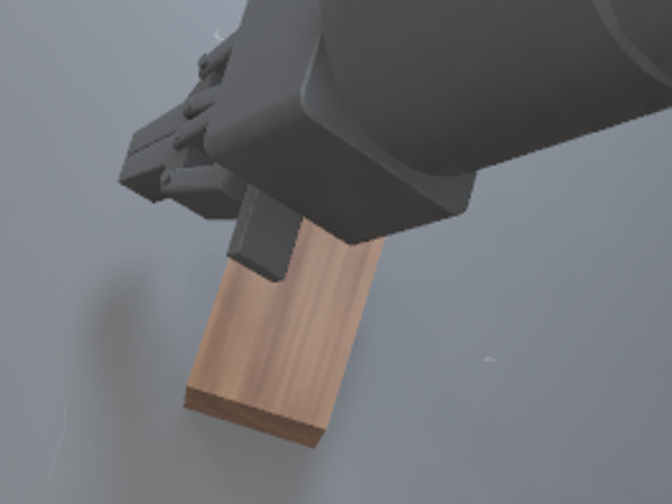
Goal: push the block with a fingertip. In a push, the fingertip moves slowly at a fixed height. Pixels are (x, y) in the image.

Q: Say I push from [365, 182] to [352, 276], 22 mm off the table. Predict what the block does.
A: It slides, and turns clockwise by about 15° (seen from above).
